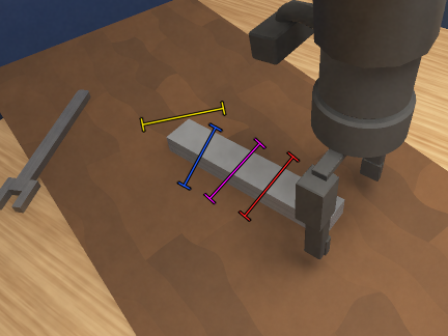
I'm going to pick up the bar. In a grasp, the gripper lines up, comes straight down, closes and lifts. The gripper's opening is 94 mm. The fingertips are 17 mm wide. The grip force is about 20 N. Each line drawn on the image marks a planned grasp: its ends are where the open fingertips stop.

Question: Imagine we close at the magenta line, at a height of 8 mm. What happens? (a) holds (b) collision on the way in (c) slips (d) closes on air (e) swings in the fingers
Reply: a
